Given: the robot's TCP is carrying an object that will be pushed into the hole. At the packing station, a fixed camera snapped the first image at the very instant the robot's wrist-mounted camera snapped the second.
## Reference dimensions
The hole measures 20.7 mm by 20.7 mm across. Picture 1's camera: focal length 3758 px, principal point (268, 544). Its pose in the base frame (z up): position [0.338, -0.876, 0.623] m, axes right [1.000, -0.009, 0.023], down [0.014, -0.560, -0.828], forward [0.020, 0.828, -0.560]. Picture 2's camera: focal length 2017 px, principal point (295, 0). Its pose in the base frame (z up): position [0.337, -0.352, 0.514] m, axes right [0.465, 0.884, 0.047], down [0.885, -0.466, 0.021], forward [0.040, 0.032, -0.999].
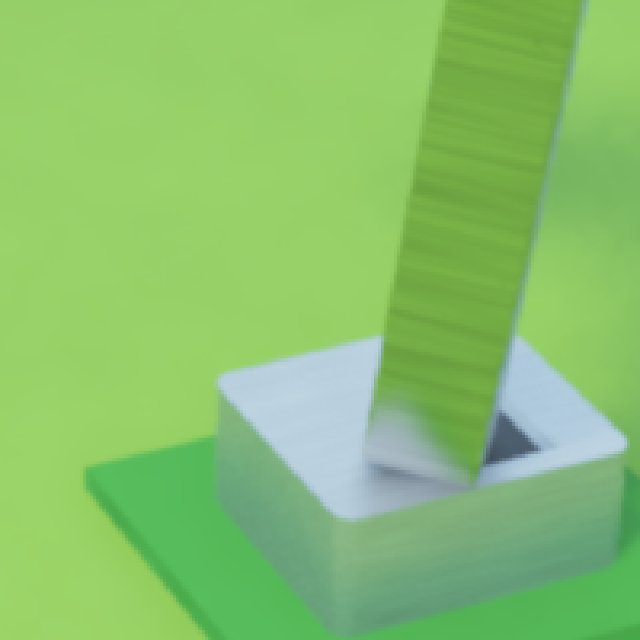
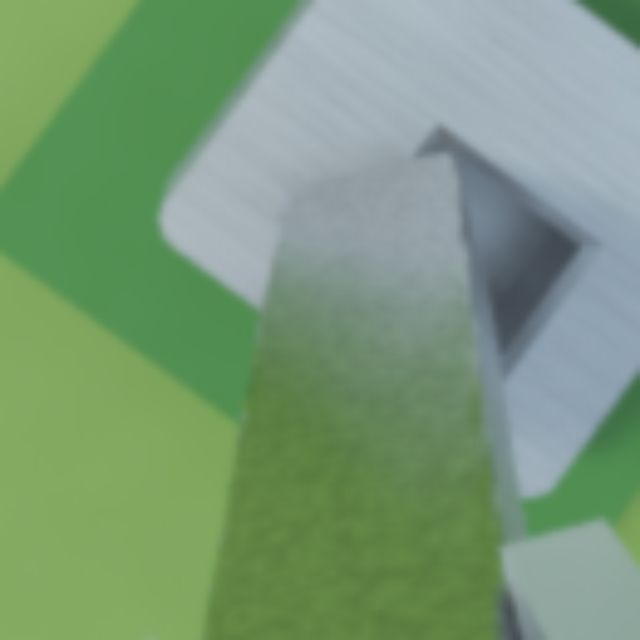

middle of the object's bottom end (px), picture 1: (429, 436)
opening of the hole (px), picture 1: (461, 428)
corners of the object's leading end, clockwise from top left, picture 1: (384, 385), (499, 414), (476, 489), (358, 459)
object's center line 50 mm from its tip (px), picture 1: (477, 199)
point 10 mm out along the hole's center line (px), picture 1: (464, 378)
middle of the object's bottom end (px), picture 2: (386, 254)
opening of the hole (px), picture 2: (459, 268)
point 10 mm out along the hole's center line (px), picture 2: (471, 282)
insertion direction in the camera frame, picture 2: [-0.05, -0.02, 1.00]
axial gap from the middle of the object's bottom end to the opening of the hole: 2.6 mm
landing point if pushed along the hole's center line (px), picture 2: (384, 250)
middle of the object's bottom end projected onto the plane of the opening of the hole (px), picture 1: (428, 449)
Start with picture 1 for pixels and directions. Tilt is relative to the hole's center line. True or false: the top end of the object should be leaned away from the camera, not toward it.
True
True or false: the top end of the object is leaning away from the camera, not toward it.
False
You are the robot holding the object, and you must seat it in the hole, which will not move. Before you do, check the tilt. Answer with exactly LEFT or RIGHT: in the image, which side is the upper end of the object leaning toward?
RIGHT
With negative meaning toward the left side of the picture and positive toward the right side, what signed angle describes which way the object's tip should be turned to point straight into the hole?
+6°
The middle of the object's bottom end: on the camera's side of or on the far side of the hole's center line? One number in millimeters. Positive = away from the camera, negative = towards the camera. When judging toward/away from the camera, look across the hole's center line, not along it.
-7.1
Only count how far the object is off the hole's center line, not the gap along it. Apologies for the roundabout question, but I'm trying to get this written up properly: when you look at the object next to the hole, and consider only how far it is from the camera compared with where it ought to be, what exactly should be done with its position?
Move it farther from the camera
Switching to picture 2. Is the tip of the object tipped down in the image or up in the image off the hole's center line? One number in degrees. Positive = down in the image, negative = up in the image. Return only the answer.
-9
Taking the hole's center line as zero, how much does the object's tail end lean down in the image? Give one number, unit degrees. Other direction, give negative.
9
